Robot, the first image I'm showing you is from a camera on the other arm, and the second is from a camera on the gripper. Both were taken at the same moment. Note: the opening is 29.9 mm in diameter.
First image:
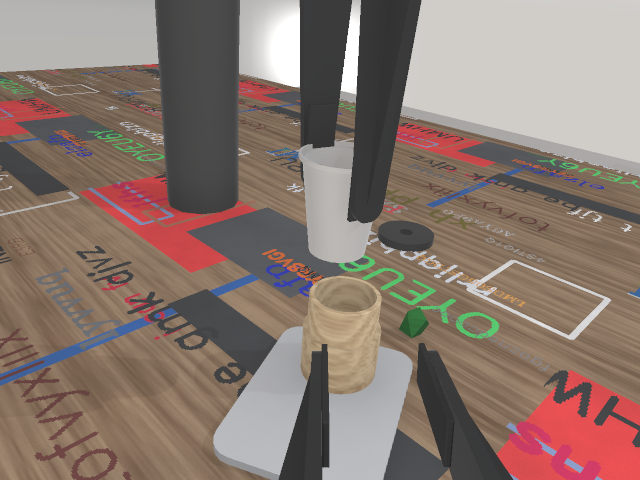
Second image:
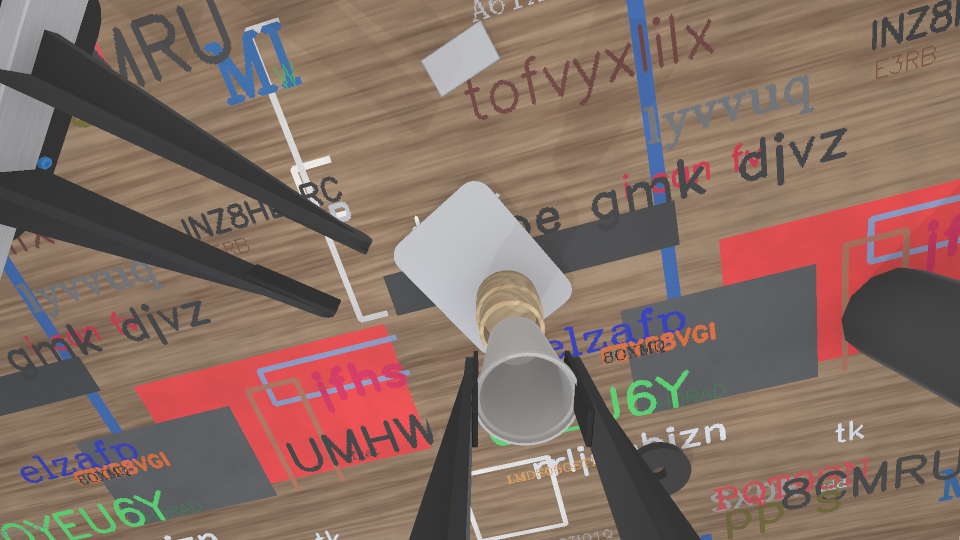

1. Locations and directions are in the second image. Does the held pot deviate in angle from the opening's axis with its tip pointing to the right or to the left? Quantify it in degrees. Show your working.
Tip at (516, 341)
30 mm back along its center line: (522, 378)
If it were straight, that would be at (522, 378)
The difference has a component of 0.0 px to the right
At about 2.62 px/mm, that's 0.0 / 2.62 = 0.0 mm
Its tail end leans asin(0.0 / 30) = 0° that way
Answer: 0°
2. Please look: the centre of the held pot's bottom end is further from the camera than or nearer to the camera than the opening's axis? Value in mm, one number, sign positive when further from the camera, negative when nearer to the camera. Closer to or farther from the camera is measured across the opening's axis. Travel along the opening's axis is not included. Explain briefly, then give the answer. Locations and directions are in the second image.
The second image: tip at (516, 341), opening at (512, 331)
The first image: tip at (336, 249), opening at (345, 294)
Let g be the gap along the axis, d the offset away from the second image's camera, and s the offset to the right in the second image
s ≈ 1.0 mm
In the second image it looks 4.9 mm out along the axis: 0.45 g + 0.89 d = 4.9
In the first image it looks 19.4 mm out along the axis: 0.85 g + 0.38 d + 0.37 s = 19.4
Solving: g = 25.7 mm, d = -7.5 mm
Answer: -7.5
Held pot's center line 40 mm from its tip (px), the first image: (344, 163)
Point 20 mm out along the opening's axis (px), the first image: (349, 257)
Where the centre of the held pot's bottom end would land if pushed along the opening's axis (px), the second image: (511, 317)
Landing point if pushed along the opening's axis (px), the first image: (332, 298)
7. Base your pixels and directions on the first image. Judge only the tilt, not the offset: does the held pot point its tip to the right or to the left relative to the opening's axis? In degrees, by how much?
0°
